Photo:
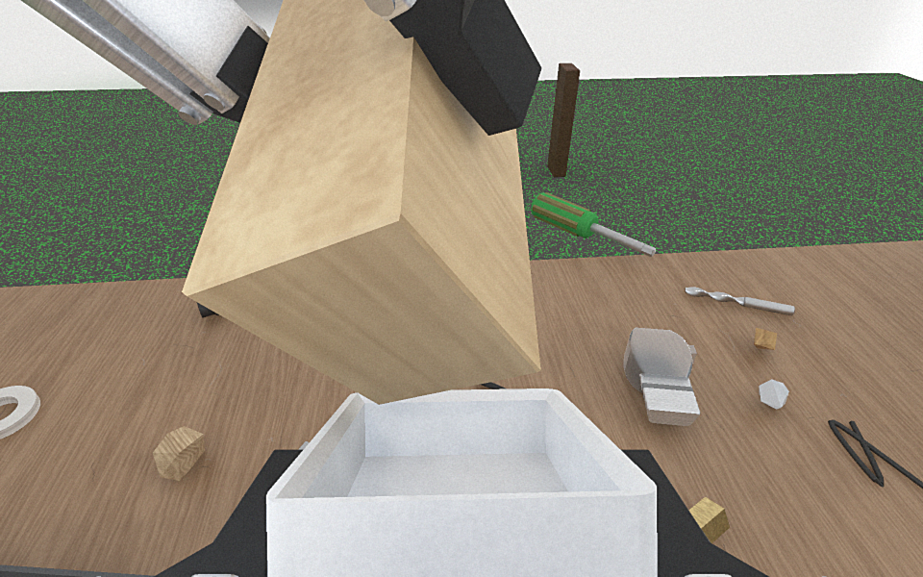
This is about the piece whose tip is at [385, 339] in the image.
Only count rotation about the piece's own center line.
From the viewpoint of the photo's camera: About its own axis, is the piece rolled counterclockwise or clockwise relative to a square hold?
Clockwise

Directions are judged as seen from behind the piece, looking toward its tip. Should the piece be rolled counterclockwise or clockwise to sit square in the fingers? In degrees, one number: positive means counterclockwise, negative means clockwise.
-11

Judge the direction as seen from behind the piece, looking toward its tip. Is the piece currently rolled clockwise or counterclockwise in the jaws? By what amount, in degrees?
Counterclockwise, 11°

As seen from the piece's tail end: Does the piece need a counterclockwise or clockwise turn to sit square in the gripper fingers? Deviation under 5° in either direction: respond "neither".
Clockwise

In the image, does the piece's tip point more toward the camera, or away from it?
Toward
